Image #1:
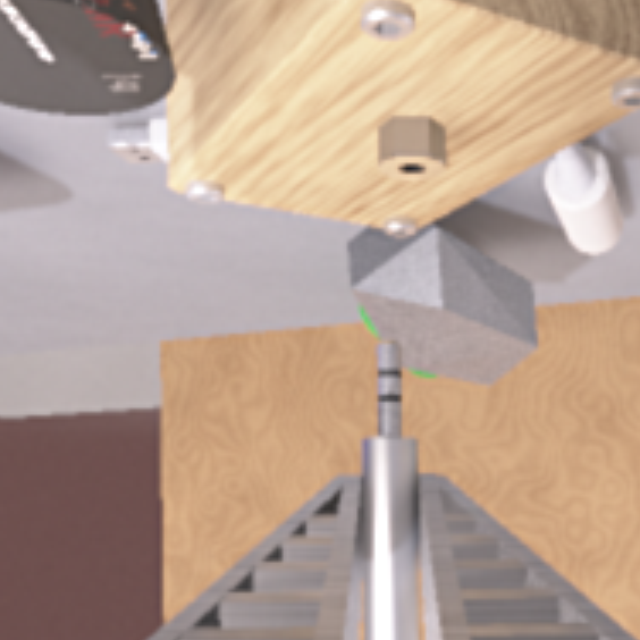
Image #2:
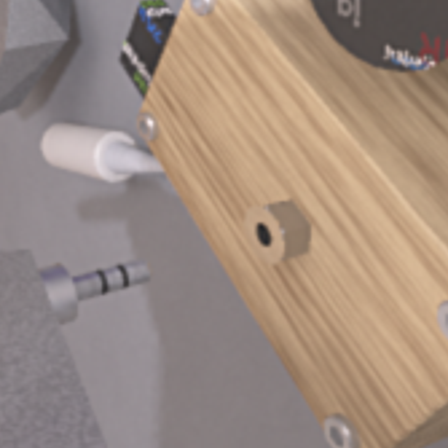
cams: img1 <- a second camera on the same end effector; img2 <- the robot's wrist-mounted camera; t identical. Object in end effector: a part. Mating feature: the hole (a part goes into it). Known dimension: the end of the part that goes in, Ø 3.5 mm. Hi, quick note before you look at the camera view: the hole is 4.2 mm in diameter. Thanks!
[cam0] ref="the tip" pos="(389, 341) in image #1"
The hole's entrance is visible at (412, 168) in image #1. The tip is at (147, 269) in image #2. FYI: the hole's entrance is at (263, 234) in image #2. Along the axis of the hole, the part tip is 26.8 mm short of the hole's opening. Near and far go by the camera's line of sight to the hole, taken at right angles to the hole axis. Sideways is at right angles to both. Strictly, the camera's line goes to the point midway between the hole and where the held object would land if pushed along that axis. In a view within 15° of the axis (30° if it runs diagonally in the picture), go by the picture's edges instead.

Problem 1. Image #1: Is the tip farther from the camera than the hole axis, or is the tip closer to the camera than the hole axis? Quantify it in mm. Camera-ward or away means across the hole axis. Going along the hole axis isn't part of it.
Closer, 6 mm

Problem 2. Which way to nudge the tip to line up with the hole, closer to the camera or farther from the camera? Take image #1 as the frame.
Farther

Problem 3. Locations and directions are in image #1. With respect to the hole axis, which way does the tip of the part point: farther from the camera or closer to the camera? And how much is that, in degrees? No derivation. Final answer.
0°

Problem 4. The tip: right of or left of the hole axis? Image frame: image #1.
Left

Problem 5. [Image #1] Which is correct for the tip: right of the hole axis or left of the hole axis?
Left
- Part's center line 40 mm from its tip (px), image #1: (392, 621)
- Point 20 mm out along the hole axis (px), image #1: (414, 303)
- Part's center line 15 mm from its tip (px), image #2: (58, 293)
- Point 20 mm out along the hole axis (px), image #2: (163, 262)
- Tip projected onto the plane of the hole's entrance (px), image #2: (288, 230)
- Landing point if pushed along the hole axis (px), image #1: (386, 153)

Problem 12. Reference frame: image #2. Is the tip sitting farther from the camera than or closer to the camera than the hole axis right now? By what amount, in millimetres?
Closer, 7 mm

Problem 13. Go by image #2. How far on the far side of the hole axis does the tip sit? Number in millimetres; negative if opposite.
-7
